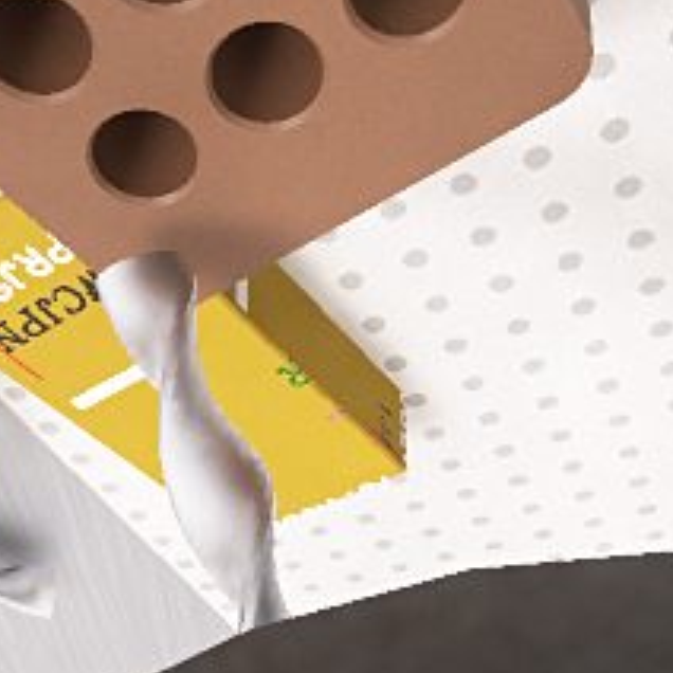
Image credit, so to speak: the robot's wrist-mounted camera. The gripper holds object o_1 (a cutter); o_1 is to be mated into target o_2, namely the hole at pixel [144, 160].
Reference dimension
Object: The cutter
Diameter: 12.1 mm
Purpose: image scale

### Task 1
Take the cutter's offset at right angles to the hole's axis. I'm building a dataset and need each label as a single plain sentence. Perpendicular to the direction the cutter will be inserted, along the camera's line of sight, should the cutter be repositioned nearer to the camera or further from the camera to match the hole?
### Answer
It should be repositioned nearer to the camera.

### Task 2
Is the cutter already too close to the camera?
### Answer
No

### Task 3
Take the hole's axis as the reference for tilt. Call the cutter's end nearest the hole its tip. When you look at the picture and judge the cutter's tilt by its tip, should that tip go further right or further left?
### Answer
The tip should go further right.

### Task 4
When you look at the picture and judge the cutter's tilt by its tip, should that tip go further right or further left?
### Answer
The tip should go further right.
